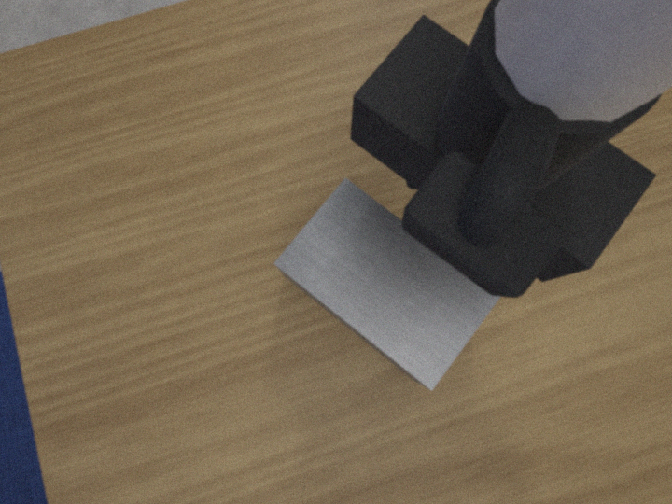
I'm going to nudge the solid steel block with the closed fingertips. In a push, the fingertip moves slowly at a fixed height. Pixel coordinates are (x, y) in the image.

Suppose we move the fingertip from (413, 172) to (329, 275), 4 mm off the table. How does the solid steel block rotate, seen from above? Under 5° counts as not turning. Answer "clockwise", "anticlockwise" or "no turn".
anticlockwise

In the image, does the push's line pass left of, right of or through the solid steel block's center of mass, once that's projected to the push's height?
Left of it

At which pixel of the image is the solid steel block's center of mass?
(382, 285)

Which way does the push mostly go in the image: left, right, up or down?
down
